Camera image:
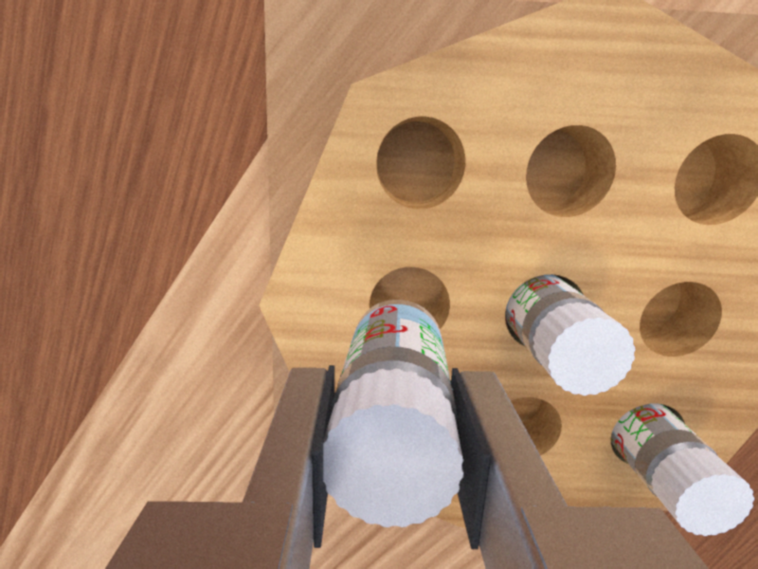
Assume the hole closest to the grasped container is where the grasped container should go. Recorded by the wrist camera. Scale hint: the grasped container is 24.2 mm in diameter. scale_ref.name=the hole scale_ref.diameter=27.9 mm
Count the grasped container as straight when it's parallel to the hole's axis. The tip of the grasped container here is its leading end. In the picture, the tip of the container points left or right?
right

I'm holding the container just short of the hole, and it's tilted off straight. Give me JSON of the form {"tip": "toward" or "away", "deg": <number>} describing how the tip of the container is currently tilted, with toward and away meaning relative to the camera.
{"tip": "away", "deg": 2}

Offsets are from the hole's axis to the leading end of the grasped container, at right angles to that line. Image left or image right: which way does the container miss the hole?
Image left

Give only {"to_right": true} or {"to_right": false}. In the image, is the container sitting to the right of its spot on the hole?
{"to_right": false}

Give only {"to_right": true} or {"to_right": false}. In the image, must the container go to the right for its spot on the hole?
{"to_right": true}
